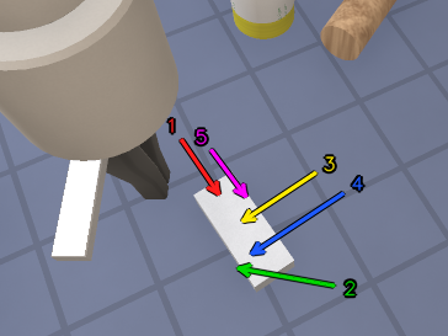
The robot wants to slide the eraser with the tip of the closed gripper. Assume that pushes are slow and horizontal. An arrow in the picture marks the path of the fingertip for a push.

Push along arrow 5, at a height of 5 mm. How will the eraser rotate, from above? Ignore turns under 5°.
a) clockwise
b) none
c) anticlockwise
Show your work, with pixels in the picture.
The push goes from [211, 150] to [245, 195].
In the picture, it goes mostly down.
The center of mass is at [243, 230].
The push's line passes right of the center of mass.
Pushing down, right of the center of mass, turns it clockwise.
Answer: a
